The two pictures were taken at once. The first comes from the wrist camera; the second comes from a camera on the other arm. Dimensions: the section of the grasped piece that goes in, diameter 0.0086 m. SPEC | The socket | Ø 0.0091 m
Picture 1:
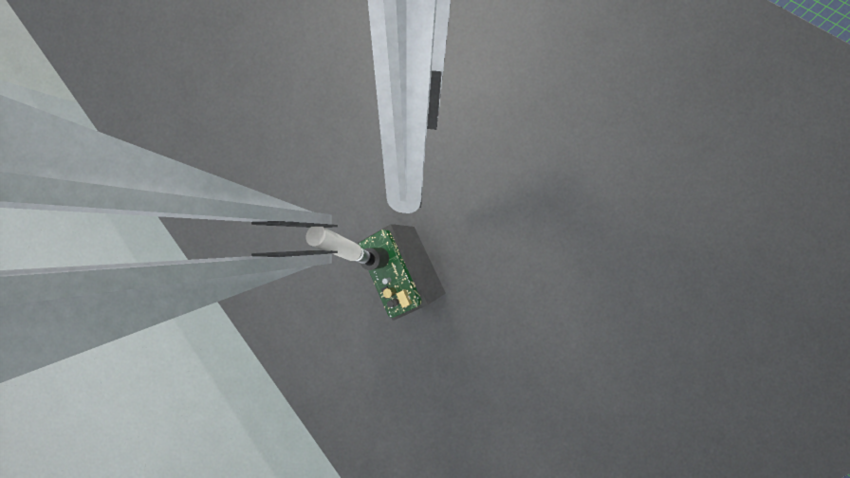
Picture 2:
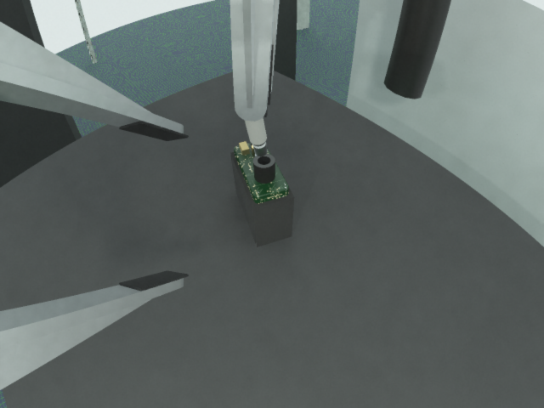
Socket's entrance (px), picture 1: (369, 259)
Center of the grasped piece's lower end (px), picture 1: (363, 256)
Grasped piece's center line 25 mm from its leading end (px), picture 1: (343, 248)
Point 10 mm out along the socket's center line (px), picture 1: (361, 260)
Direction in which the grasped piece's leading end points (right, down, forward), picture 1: [0.26, 0.26, 0.93]
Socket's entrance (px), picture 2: (264, 160)
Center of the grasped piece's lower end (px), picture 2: (261, 151)
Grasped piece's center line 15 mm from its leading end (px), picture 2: (257, 137)
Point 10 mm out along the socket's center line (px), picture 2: (263, 149)
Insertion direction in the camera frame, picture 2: [0.02, 0.65, 0.76]
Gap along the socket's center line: 9 mm
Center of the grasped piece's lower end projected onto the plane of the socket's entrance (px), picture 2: (261, 162)
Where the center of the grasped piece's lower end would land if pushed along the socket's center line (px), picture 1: (370, 256)
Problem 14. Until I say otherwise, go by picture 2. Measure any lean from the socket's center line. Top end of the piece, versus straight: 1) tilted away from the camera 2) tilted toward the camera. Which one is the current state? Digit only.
2
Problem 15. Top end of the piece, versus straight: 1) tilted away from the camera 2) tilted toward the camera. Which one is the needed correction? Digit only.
1
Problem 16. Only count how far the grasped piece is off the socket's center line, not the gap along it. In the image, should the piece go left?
No
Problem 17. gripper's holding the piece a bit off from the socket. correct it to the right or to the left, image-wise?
to the right
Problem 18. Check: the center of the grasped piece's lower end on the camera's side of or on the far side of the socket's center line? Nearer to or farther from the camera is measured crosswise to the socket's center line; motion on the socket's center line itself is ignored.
Camera's side
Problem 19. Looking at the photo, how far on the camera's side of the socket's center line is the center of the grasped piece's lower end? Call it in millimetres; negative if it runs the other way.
2
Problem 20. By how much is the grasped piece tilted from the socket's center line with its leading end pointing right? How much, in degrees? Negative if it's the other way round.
5.9
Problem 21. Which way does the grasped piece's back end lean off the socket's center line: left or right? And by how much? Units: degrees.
5.9° left
